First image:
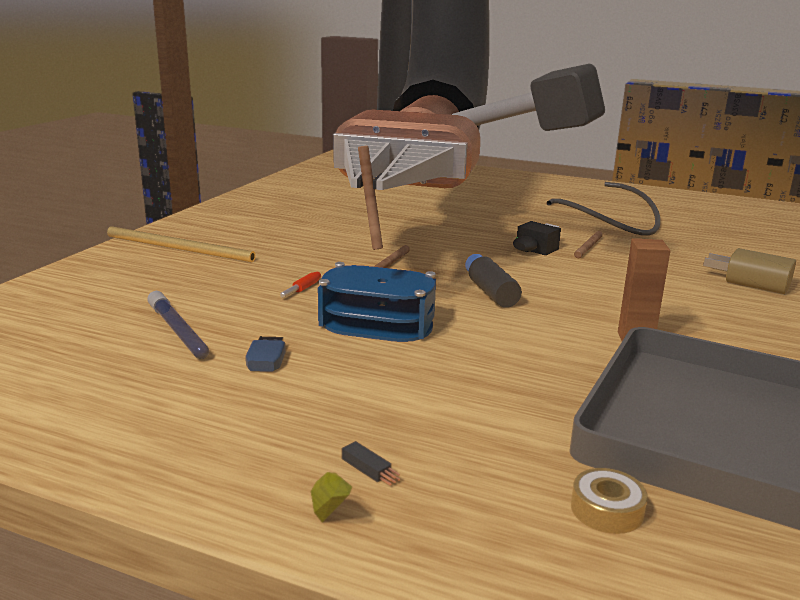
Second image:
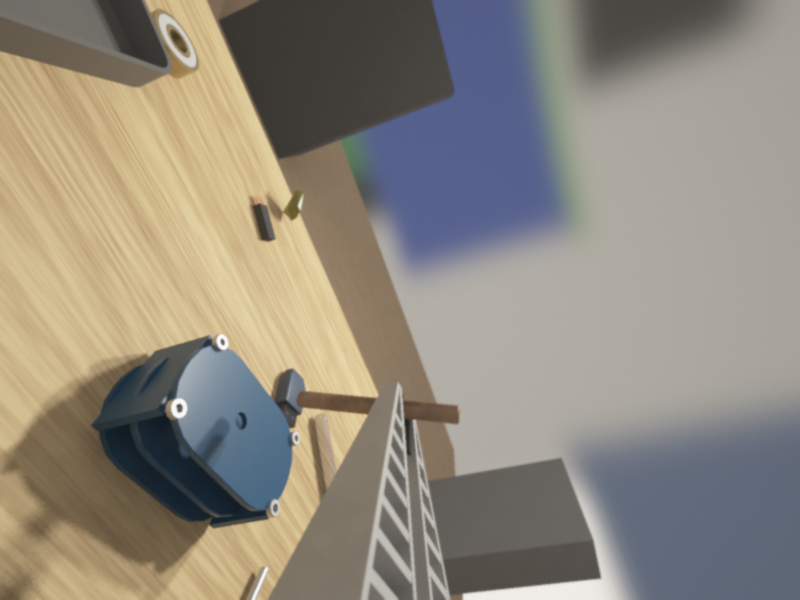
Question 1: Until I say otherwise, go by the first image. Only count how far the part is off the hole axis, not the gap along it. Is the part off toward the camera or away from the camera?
toward the camera

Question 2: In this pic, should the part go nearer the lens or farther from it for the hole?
Farther

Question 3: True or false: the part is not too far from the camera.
True

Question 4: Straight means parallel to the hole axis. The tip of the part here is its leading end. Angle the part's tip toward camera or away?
away

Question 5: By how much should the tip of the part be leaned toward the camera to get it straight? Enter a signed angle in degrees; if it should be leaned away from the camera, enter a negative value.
-14°

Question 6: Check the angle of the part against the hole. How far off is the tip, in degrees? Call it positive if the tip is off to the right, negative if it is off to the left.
+9°

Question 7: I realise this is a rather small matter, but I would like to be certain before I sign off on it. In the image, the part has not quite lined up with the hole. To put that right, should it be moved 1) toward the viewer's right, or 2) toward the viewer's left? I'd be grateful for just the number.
1

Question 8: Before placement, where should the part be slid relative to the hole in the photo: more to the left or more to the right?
It should be slid more to the right.

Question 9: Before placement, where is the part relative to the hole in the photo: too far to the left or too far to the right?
It's too far to the left.
